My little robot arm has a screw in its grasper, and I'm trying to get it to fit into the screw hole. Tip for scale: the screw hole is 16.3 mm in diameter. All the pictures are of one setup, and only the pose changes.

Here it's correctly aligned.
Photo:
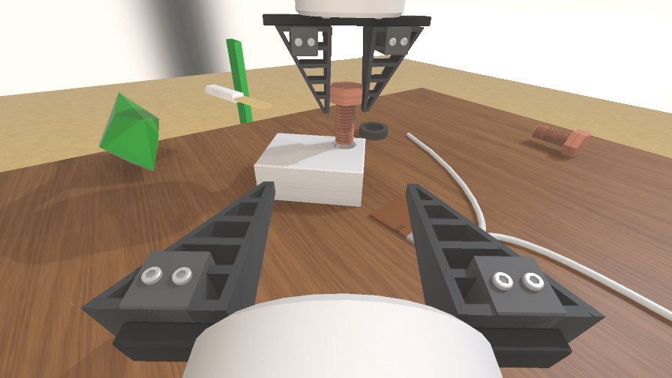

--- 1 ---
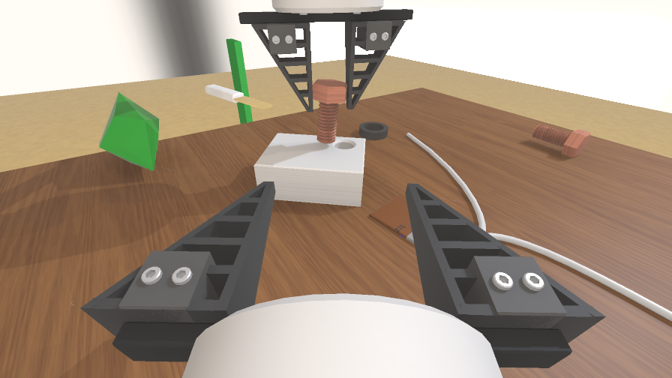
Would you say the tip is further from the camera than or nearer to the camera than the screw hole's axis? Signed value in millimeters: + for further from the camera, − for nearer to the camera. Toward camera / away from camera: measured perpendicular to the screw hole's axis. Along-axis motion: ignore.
-3

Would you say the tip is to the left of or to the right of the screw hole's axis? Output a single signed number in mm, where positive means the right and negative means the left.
-15

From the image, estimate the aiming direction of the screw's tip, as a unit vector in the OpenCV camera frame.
[-0.09, 0.84, 0.54]

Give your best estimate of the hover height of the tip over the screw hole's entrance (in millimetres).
5 mm

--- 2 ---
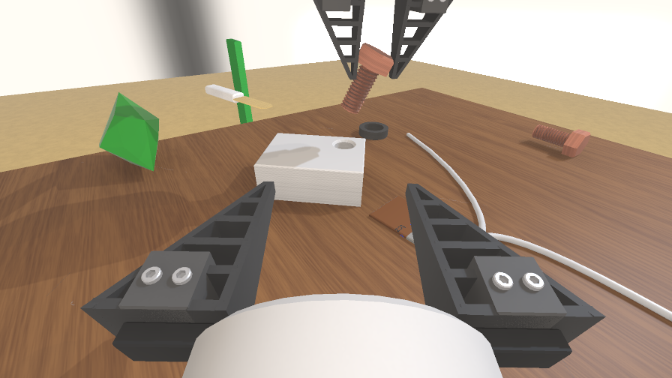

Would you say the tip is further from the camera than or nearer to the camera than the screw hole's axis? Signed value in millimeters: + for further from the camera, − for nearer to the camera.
-2

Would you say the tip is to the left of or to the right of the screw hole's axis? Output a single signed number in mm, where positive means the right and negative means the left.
3

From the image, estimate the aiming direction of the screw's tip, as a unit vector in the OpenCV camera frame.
[-0.43, 0.74, 0.52]

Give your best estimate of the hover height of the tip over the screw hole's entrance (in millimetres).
31 mm

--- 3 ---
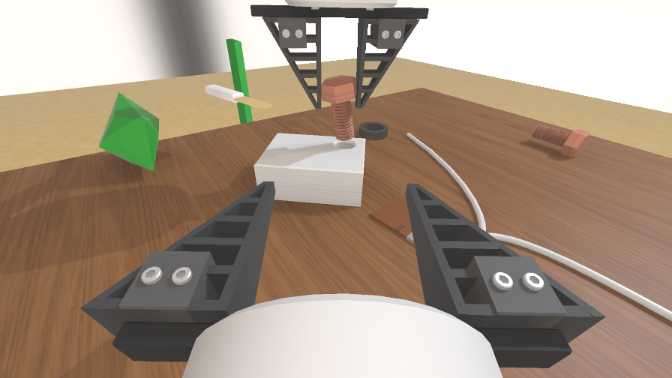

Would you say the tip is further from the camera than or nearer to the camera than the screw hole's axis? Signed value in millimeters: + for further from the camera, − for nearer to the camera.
-2

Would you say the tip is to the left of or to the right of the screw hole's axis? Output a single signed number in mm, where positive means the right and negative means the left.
1

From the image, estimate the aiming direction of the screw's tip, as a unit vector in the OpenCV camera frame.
[0.14, 0.78, 0.62]

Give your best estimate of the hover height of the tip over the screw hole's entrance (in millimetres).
8 mm

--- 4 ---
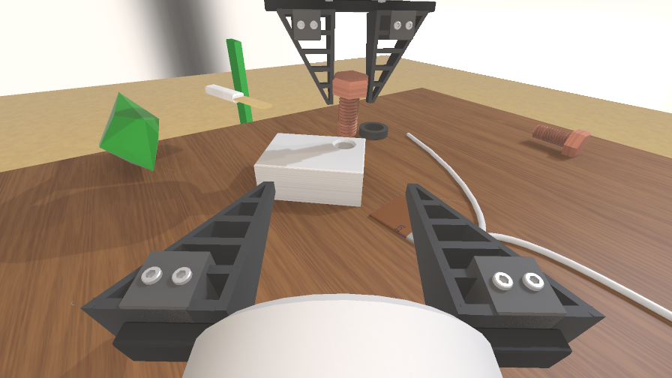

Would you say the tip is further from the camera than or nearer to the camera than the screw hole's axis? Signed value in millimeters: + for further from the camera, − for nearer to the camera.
-2

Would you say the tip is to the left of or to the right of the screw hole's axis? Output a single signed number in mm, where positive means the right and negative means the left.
2

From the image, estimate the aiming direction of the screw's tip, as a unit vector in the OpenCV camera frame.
[-0.04, 0.76, 0.64]

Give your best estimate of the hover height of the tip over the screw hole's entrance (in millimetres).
11 mm

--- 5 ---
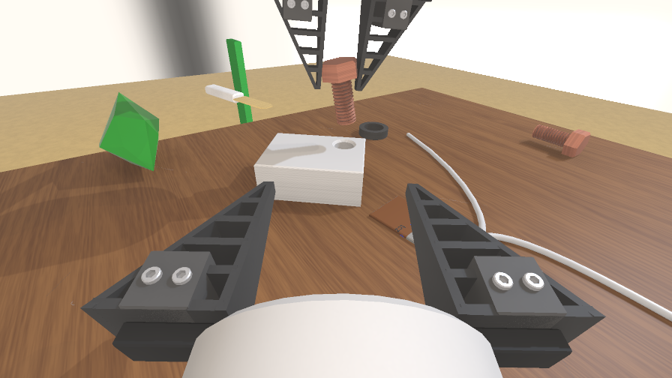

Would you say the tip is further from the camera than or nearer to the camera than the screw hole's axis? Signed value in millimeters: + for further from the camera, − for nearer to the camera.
-2

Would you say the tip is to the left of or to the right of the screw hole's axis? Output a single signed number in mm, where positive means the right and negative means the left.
1

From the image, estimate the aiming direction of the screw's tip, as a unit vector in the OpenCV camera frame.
[0.15, 0.81, 0.57]

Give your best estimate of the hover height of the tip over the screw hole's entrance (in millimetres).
21 mm

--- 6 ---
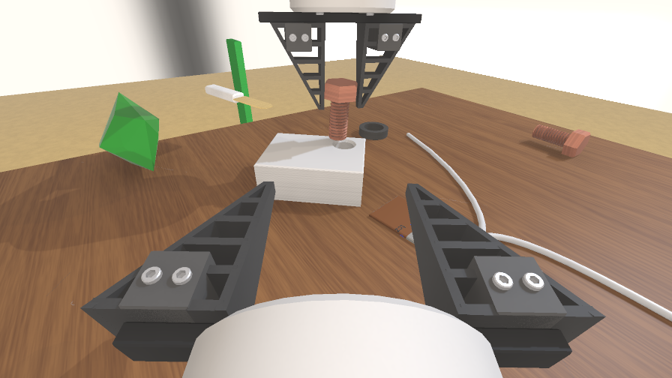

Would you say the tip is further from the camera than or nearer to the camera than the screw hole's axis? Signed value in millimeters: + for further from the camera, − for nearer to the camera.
6

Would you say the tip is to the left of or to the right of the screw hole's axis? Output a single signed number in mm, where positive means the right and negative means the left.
-6

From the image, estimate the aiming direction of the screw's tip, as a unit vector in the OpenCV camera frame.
[-0.06, 0.82, 0.57]

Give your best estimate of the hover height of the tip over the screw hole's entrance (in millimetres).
4 mm

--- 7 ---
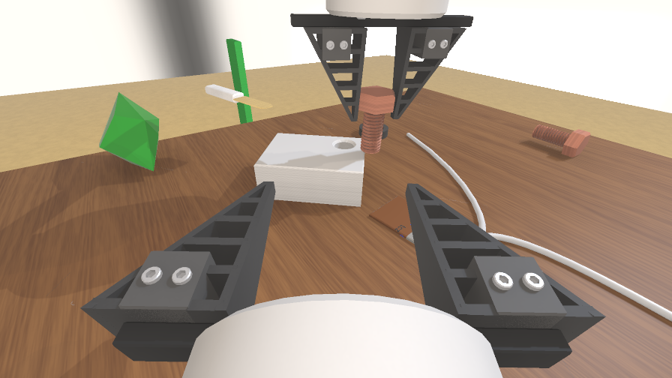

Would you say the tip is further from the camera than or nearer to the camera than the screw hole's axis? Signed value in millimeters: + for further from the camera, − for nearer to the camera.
-16

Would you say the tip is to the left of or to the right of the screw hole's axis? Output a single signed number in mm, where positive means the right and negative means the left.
21

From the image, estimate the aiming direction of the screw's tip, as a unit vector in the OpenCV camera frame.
[-0.03, 0.80, 0.59]

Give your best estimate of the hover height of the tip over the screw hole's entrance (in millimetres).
4 mm
